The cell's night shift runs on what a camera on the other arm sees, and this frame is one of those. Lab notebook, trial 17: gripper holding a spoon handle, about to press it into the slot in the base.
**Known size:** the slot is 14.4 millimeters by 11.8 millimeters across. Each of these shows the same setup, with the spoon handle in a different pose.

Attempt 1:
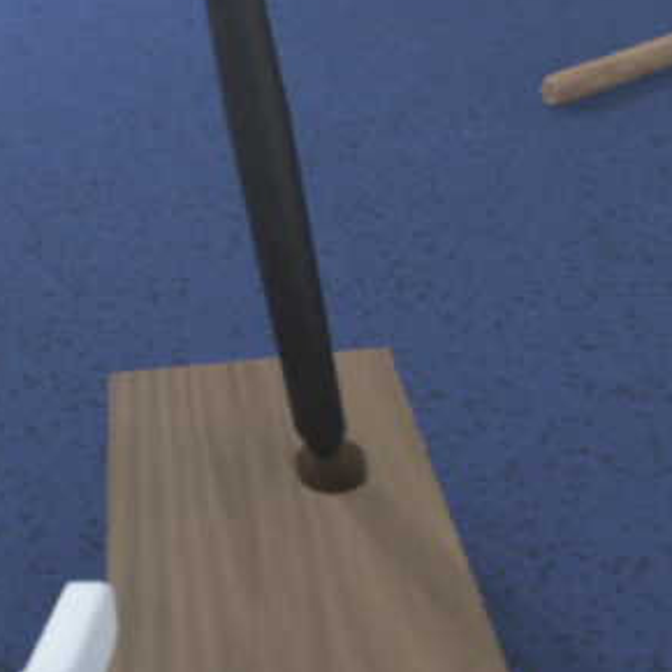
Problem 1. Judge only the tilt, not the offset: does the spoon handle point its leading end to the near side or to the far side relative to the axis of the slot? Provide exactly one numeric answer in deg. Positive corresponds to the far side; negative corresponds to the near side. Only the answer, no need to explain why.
-3

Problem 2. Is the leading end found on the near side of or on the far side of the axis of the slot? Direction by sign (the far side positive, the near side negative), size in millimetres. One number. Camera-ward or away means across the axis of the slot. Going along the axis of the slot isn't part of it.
0.6

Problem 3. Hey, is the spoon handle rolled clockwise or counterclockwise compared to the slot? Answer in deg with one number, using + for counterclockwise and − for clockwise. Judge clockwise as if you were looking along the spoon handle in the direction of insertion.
20

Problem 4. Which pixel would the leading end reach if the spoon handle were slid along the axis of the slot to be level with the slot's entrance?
(324, 462)

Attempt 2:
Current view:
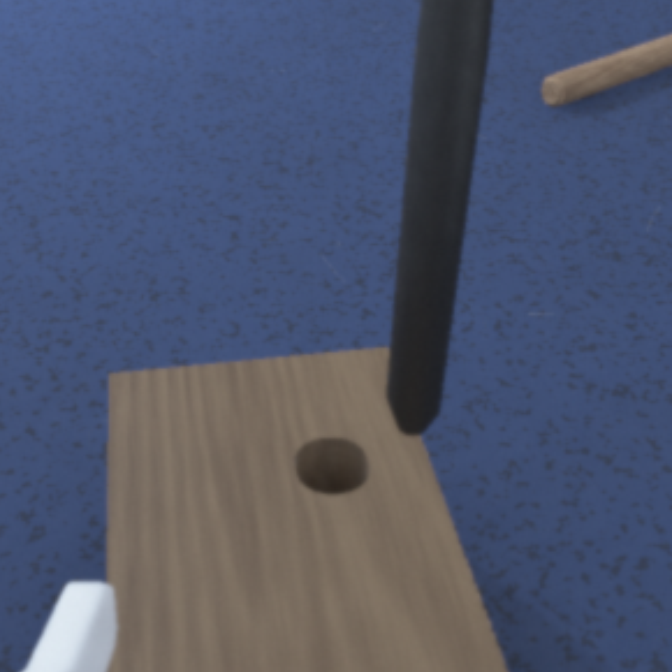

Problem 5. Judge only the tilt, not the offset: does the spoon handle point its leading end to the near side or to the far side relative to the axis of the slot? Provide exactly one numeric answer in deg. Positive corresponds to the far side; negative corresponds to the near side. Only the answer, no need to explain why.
1

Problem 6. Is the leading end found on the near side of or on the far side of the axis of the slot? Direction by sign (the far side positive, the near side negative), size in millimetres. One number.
-5.6

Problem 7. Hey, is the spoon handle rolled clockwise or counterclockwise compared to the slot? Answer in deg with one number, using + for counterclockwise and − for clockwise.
4

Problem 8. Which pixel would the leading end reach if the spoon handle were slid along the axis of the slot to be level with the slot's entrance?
(406, 490)

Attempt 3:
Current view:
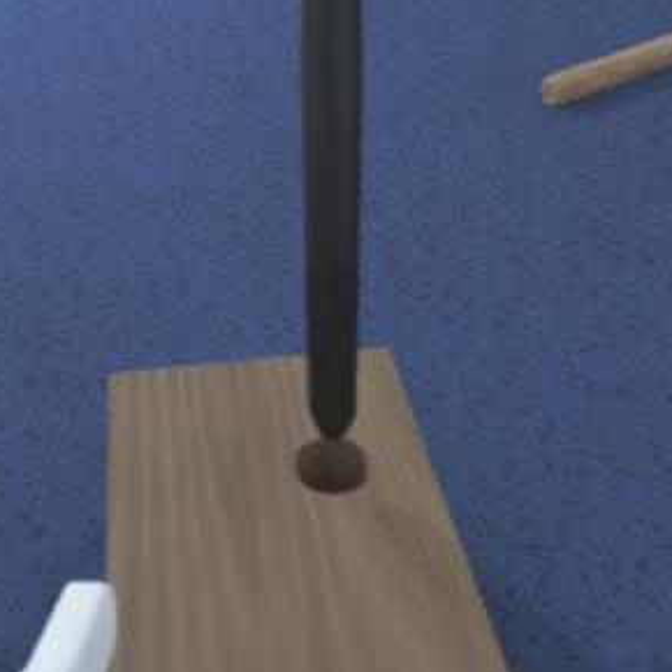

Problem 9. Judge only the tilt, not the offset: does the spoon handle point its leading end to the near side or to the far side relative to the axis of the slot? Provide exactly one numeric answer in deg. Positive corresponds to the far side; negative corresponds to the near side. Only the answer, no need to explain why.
0

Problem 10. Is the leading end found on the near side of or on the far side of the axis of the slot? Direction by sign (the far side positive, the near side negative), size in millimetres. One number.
0.0

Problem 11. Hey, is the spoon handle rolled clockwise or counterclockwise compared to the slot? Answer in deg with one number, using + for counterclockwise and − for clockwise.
0

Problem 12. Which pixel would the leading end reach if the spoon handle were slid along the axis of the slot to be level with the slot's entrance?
(331, 464)

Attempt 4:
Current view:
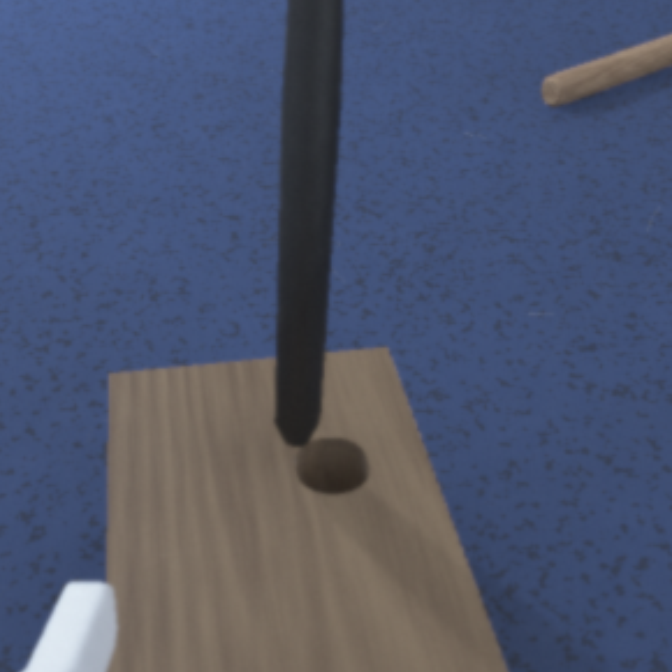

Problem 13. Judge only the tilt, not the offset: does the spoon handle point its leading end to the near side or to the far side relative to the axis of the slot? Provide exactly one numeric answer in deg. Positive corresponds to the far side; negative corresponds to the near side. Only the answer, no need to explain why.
1

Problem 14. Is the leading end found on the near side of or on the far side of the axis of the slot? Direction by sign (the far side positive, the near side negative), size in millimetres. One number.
2.4

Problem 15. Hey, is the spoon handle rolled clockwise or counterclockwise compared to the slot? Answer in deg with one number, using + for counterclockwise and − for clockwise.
-17

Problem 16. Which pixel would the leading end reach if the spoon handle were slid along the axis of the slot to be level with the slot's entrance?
(297, 456)

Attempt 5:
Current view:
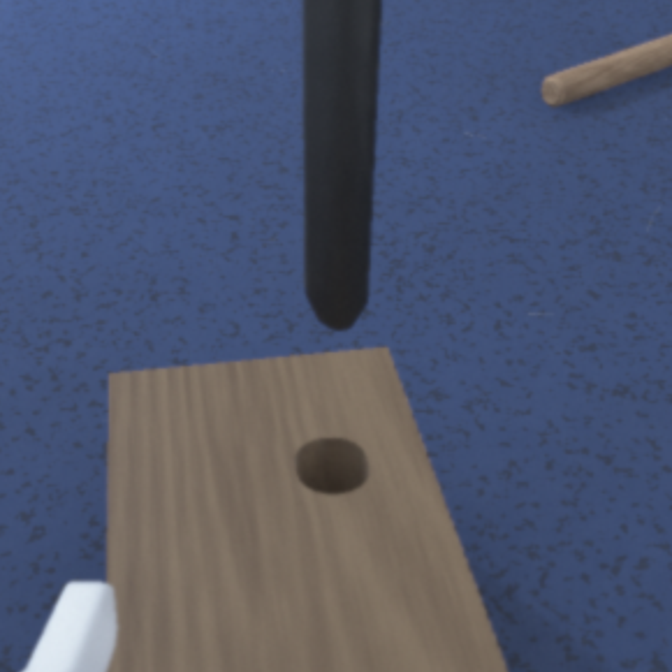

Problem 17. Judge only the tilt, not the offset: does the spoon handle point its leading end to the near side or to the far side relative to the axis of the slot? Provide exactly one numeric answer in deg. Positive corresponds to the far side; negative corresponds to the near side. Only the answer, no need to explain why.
2

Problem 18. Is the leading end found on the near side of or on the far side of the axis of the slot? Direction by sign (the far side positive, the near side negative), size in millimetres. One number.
-2.3

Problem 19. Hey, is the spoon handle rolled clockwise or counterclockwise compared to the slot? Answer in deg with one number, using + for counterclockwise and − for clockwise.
30

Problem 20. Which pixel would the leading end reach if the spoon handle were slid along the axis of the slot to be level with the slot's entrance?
(335, 474)

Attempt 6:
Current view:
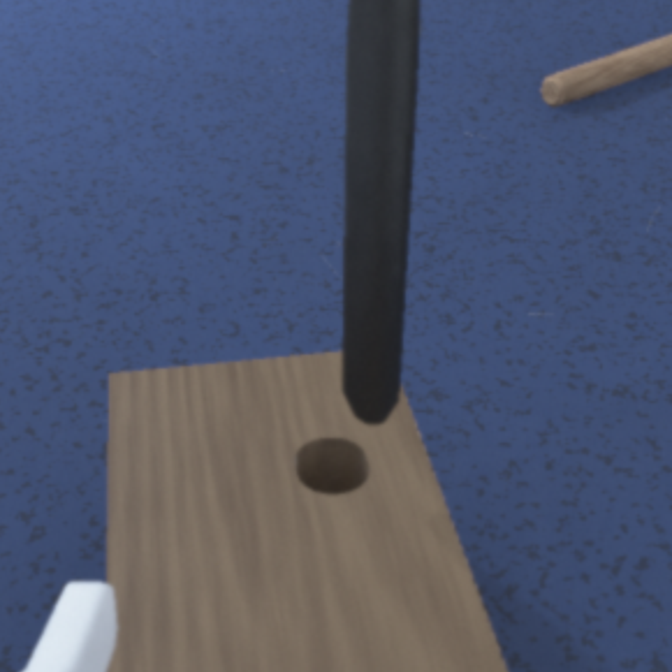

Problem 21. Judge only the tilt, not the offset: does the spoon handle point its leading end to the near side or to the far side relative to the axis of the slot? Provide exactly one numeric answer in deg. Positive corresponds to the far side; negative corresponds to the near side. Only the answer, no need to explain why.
-3

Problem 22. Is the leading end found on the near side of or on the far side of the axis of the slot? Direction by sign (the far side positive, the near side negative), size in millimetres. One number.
1.0

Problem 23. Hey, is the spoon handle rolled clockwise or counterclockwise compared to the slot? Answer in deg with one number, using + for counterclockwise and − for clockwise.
30

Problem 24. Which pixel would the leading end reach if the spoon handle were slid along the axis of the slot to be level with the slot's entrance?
(368, 461)

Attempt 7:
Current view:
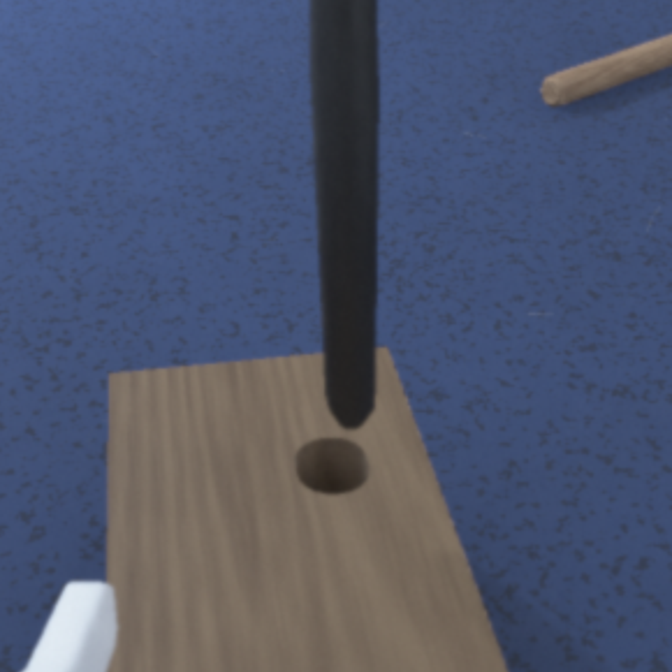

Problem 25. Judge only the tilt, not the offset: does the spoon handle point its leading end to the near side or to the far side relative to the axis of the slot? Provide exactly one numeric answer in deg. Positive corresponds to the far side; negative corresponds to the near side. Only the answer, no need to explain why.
10

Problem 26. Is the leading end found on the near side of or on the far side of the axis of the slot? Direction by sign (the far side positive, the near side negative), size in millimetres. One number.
-2.3

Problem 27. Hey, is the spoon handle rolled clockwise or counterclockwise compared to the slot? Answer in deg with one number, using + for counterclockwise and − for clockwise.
0

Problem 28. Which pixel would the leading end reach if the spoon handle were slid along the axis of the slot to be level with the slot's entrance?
(349, 474)
